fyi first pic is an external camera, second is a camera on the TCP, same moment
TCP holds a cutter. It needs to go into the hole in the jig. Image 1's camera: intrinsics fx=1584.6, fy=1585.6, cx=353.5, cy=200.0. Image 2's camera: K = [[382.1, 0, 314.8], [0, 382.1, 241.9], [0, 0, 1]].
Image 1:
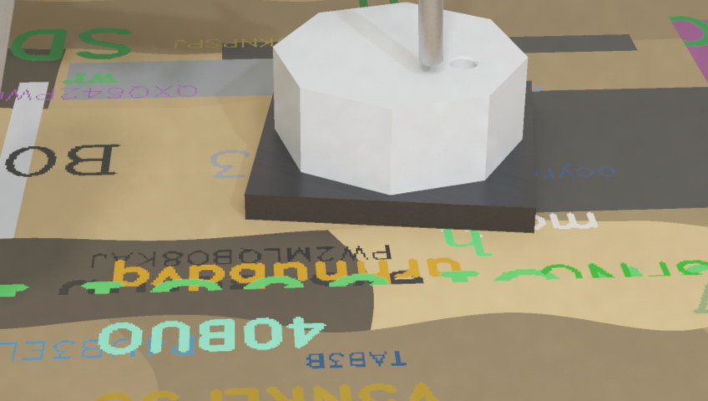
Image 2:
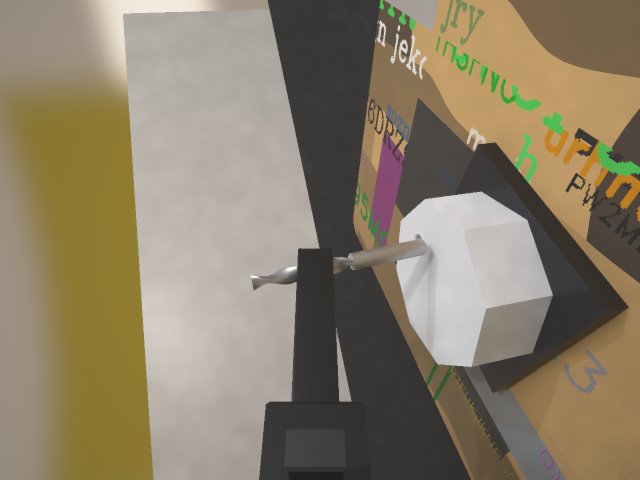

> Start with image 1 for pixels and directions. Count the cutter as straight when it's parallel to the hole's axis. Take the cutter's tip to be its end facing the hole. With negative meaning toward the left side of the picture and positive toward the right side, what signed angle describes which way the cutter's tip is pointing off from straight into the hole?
+2°

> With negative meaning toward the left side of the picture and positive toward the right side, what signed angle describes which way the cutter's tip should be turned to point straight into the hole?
-2°

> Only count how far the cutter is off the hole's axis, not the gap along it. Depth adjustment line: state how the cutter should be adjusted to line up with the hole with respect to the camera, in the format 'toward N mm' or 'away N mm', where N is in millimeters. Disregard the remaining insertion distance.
away 10 mm

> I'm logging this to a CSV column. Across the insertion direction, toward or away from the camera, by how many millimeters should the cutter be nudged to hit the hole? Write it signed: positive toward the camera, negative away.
-10

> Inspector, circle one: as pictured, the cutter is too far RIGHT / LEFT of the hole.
Left

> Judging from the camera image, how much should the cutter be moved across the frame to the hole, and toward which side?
9 mm toward the right
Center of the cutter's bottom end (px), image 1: (431, 62)
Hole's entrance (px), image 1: (463, 62)
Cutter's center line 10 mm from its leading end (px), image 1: (430, 29)
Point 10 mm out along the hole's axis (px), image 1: (464, 30)
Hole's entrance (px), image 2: (418, 243)
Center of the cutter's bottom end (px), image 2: (423, 246)
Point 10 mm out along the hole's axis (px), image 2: (398, 246)
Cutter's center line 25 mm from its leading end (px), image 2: (367, 258)
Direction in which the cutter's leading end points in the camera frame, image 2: [0.96, -0.19, 0.19]
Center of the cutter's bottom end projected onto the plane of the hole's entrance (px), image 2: (433, 244)
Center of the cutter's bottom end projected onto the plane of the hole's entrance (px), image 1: (430, 76)
